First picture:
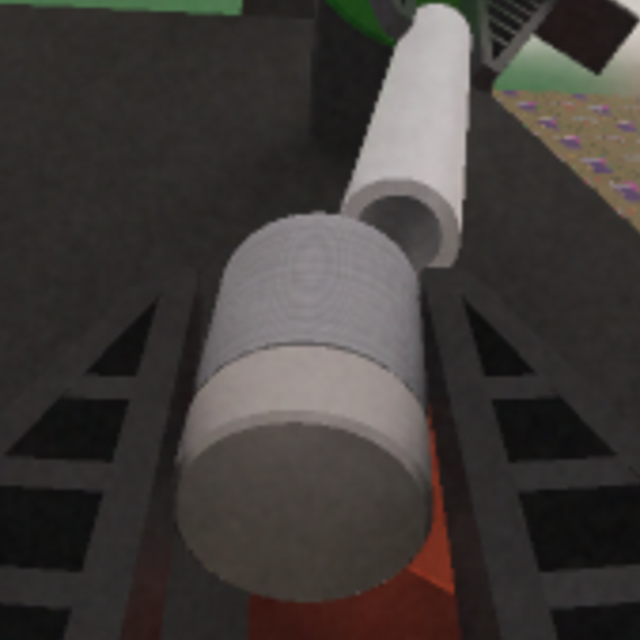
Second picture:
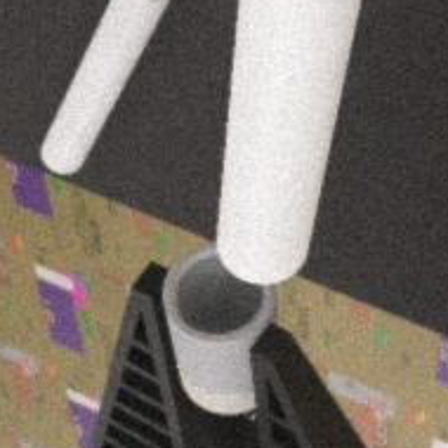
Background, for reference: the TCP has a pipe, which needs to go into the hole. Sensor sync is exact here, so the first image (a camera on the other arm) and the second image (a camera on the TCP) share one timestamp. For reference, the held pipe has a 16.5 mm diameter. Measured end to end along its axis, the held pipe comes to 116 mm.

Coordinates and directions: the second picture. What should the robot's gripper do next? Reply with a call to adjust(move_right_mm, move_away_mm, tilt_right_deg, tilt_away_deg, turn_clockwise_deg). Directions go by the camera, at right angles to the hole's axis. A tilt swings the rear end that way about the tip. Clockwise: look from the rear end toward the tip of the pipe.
adjust(-9.0, 3.6, -7, 1, 0)

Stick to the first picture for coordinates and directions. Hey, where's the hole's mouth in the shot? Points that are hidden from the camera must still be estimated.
[319, 302]

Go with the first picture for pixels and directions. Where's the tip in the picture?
[398, 235]

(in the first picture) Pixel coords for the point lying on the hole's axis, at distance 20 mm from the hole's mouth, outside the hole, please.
[327, 222]

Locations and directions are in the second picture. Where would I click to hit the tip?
[262, 243]

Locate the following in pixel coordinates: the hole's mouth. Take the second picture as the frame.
[219, 290]

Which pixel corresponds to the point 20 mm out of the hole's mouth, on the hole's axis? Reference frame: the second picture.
[212, 239]

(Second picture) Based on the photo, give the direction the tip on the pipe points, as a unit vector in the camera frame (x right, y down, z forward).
[-0.12, 0.53, 0.84]

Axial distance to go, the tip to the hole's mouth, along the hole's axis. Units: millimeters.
22 mm

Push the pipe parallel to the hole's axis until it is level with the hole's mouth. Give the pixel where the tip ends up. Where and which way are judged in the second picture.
[267, 300]

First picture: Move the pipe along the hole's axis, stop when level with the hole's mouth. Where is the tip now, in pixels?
[401, 325]
